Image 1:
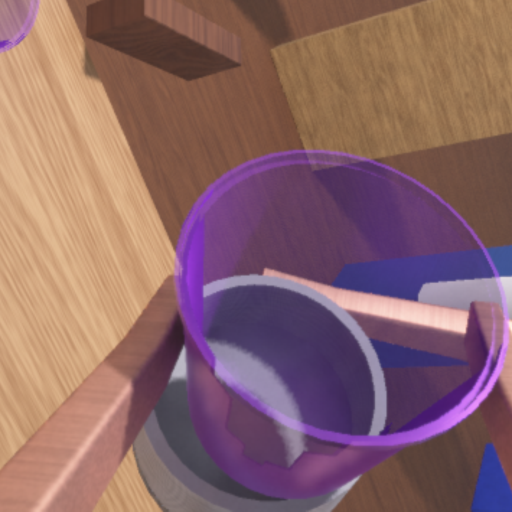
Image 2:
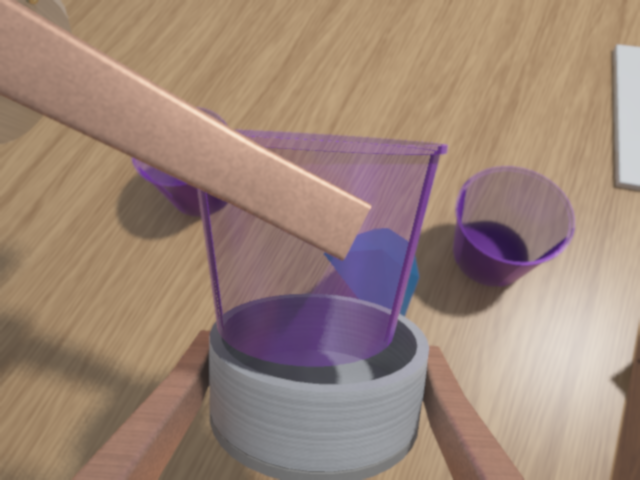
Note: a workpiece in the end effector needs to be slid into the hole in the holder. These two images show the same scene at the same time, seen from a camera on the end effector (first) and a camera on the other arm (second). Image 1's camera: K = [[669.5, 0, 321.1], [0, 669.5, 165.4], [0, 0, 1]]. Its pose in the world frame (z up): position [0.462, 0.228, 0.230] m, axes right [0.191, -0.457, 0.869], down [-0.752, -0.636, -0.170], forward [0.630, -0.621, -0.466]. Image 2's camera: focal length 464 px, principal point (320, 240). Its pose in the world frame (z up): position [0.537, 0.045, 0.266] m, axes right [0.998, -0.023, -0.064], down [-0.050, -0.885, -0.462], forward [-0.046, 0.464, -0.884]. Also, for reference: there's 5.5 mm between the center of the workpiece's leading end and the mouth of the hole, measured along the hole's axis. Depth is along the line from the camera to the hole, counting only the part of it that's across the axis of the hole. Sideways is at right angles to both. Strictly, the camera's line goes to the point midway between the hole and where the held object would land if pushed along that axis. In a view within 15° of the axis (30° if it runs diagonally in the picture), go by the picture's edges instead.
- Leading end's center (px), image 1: (289, 391)
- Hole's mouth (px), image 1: (267, 380)
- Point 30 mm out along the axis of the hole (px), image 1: (292, 323)
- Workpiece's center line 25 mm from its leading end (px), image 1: (313, 344)
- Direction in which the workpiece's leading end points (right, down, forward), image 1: [-0.25, 0.67, 0.69]
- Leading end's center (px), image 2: (306, 322)
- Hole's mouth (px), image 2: (319, 332)
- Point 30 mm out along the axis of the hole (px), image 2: (325, 239)
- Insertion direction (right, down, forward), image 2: [-0.06, 0.97, 0.24]
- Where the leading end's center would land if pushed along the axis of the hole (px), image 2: (305, 339)
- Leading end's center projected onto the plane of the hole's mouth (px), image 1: (284, 401)
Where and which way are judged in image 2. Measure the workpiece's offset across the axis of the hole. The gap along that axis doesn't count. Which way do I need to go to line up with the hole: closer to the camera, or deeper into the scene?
Deeper into the scene.
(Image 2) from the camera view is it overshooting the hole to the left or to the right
to the left
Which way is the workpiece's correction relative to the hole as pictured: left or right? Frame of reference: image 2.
Right
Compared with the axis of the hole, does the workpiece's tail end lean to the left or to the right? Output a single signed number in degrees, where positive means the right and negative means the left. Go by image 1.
0.0
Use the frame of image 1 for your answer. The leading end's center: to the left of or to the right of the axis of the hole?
Right
